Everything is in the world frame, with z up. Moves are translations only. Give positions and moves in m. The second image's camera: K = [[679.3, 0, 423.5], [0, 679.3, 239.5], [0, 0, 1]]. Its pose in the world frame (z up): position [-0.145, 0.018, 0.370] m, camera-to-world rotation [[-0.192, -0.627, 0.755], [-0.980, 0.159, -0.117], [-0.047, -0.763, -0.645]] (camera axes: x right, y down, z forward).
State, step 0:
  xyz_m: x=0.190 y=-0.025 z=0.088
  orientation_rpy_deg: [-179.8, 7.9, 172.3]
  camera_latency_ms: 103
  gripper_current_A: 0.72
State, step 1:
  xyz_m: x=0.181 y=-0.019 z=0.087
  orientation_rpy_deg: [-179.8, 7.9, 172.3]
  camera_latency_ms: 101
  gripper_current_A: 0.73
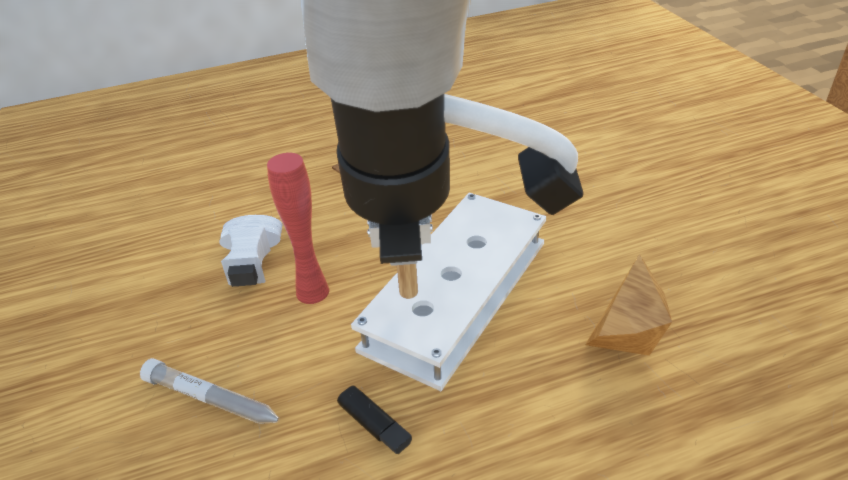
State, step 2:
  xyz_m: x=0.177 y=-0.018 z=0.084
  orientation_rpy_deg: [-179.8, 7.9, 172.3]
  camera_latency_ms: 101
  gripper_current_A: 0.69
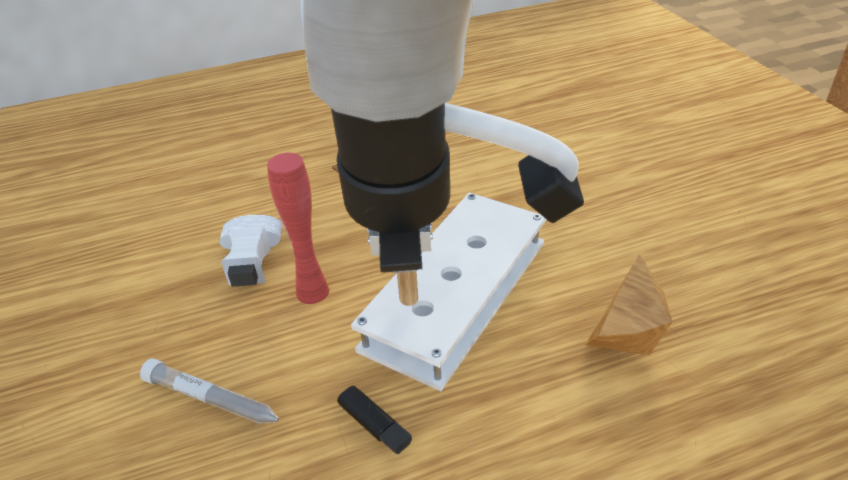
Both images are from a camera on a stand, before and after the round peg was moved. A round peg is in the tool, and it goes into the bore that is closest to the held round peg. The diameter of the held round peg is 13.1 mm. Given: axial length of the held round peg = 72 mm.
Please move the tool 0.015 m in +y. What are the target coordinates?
x=0.177 y=-0.003 z=0.084
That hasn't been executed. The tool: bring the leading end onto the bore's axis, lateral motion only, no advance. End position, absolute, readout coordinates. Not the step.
x=0.176 y=-0.027 z=0.084
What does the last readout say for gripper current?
0.69 A
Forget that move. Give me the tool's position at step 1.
x=0.181 y=-0.019 z=0.087
